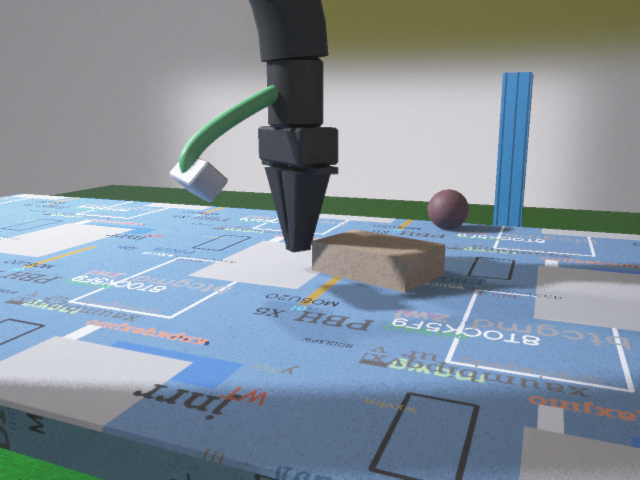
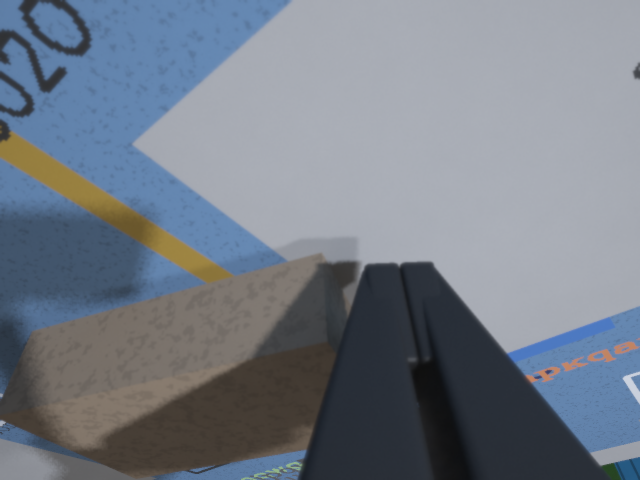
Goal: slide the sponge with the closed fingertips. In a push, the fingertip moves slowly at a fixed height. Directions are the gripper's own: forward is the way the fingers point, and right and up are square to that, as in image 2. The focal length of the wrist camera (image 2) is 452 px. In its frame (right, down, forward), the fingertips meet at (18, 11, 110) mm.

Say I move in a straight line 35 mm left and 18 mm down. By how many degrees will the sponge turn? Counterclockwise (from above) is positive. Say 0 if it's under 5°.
13

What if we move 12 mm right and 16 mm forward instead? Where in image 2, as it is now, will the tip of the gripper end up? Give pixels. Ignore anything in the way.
(431, 238)

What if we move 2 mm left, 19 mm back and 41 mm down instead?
(380, 430)

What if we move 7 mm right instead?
(423, 286)

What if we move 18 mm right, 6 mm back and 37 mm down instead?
(445, 376)
